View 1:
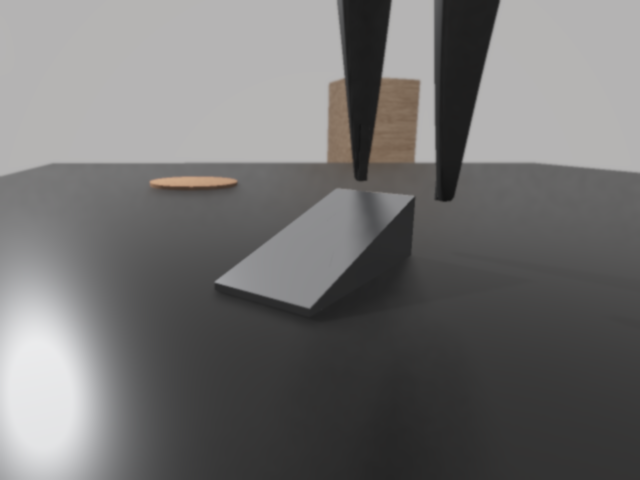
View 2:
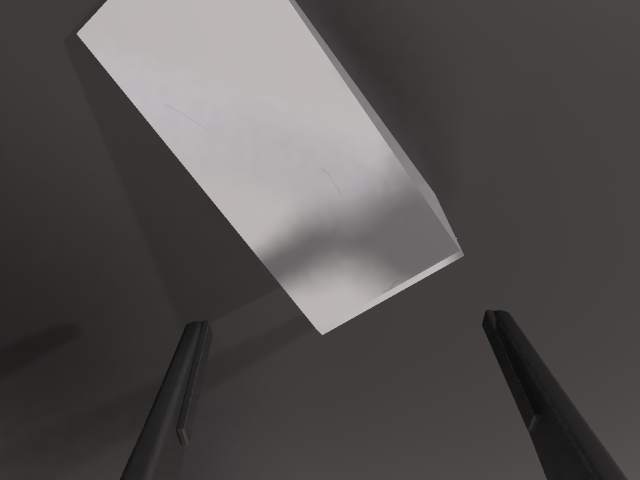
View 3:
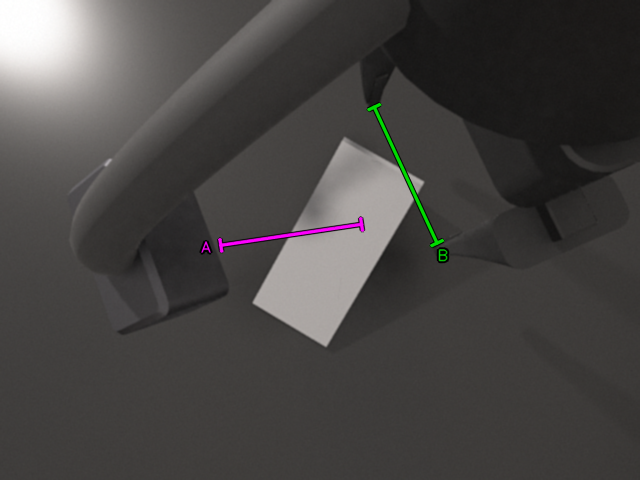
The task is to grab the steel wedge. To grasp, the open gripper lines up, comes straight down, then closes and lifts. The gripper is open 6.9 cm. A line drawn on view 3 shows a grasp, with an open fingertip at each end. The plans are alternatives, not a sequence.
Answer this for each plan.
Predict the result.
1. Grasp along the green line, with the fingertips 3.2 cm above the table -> The fingers miss it, and close on air.
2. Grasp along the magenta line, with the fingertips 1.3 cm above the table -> A finger hits the steel wedge on the way in.
